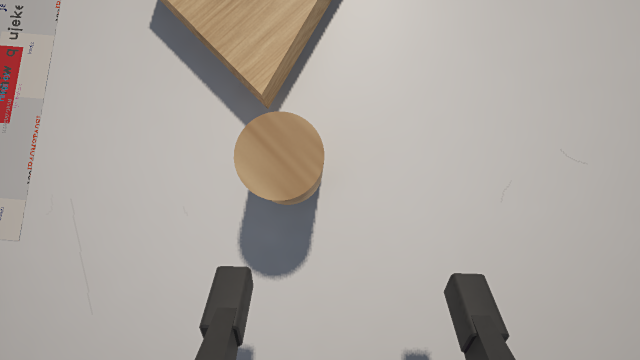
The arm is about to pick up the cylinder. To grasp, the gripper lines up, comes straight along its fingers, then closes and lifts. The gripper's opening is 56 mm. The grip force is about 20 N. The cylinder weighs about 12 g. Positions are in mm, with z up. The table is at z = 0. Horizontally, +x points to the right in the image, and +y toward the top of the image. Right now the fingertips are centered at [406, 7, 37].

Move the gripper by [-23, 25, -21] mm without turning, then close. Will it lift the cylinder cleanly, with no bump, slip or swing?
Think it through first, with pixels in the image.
Open fingertips: [199, 195] and [358, 200]
Their height above the table: 17 mm
Way in: clear.
The fingers overlap it by 6 mm from their tips.
They meet a corner or a slope.
That's too steep for friction to hold.
Answer: No.
